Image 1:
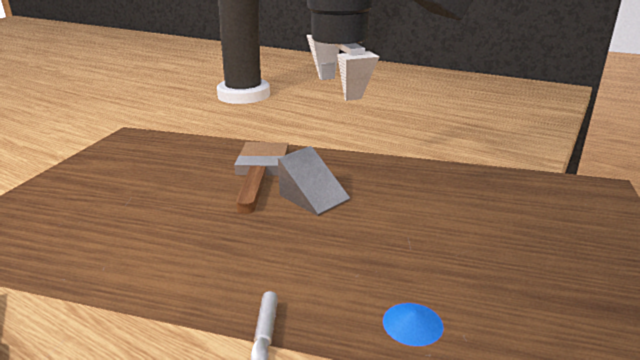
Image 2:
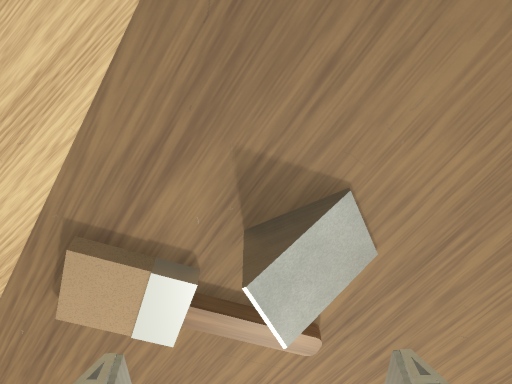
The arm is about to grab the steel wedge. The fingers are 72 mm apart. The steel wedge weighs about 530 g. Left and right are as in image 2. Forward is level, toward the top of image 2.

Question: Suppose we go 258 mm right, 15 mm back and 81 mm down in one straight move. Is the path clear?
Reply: Yes
